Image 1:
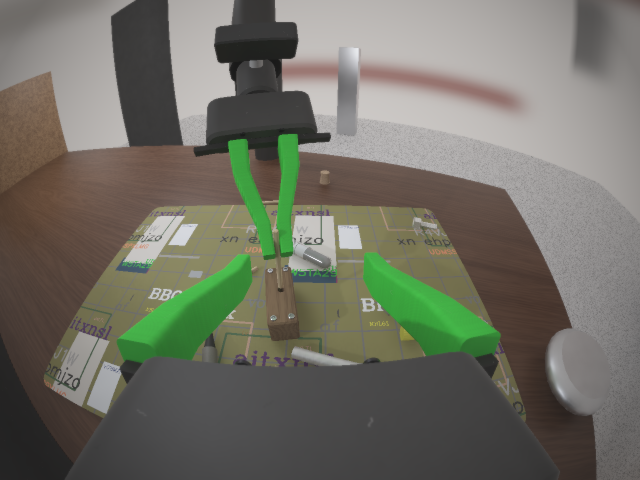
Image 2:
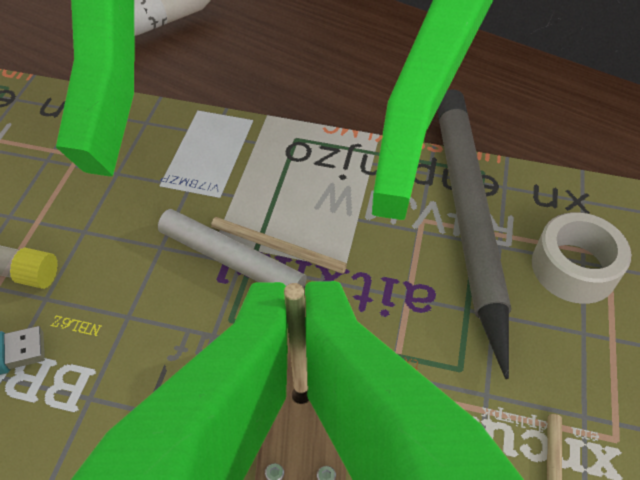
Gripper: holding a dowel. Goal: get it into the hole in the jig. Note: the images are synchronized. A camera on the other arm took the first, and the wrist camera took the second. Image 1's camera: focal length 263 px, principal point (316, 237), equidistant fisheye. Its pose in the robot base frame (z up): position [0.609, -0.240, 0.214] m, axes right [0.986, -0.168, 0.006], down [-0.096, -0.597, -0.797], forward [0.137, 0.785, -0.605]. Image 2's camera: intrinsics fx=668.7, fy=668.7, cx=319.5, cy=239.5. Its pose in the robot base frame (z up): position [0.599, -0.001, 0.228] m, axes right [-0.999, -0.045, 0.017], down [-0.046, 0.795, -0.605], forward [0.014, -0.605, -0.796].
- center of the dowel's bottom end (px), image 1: (280, 286)
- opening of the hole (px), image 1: (281, 289)
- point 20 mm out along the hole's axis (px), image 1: (279, 273)
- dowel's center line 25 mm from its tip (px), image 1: (278, 264)
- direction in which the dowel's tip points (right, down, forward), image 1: [-0.01, 0.84, 0.55]
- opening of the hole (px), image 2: (301, 394)
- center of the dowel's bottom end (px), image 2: (301, 385)
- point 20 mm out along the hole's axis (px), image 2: (300, 363)
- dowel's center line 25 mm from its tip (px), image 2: (298, 350)
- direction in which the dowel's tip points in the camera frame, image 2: [0.01, 0.55, 0.83]
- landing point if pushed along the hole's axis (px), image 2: (301, 391)
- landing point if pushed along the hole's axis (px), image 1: (281, 290)

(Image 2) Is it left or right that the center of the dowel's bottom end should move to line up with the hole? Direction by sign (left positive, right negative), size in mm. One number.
0.0

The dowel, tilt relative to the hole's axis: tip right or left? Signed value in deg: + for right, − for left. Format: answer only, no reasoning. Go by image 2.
1

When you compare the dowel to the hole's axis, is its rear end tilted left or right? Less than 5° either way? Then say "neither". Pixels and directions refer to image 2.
neither

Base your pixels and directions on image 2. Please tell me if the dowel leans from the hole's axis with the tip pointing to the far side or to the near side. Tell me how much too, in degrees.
4° to the far side

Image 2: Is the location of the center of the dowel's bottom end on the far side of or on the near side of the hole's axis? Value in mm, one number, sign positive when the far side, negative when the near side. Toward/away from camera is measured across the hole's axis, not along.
0.7

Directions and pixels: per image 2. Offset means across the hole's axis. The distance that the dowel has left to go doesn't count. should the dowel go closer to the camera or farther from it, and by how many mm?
closer to the camera, 0.7 mm

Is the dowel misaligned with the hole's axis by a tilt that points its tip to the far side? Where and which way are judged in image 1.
no

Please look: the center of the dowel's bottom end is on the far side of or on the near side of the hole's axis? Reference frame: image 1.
near side
